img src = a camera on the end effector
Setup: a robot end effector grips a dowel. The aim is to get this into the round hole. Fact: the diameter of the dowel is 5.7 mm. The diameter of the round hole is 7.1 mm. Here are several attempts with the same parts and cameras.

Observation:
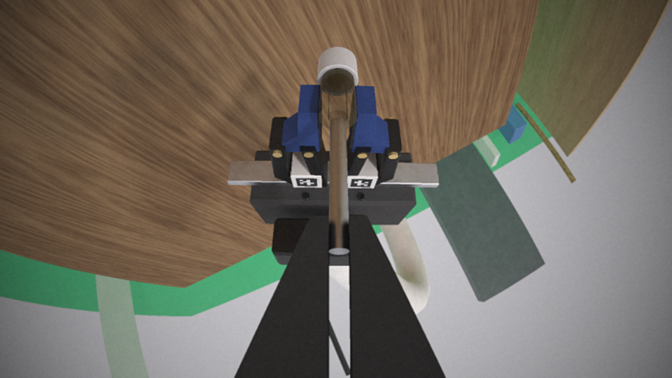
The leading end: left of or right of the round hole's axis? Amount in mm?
0.0 mm
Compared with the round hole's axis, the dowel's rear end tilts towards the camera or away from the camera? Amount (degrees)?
0.0 degrees
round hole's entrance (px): [338, 117]
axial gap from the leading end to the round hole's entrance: 2.8 mm

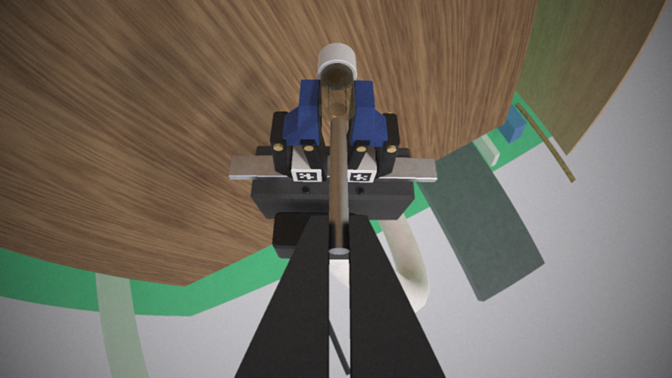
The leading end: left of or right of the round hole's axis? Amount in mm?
right, 0.3 mm
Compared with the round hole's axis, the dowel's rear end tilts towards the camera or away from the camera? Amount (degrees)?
0.0 degrees
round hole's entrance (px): [337, 110]
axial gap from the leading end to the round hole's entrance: 7.3 mm

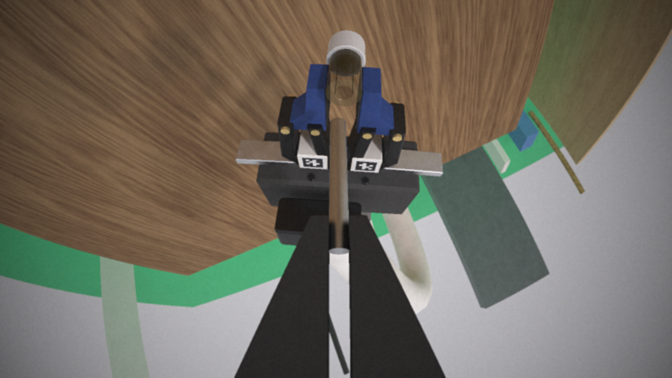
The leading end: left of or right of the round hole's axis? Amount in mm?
left, 1.4 mm
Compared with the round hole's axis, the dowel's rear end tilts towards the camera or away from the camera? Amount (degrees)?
towards, 0.2 degrees
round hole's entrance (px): [343, 93]
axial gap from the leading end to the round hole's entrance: 13.8 mm

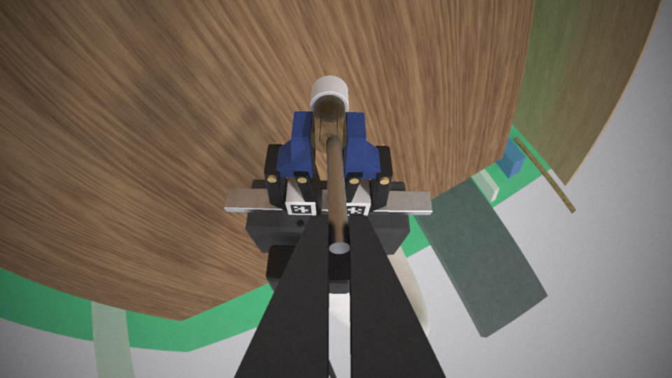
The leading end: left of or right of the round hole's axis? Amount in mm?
right, 2.0 mm
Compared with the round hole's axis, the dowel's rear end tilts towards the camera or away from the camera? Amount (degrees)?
towards, 6.1 degrees
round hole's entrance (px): [328, 140]
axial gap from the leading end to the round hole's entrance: 0.8 mm
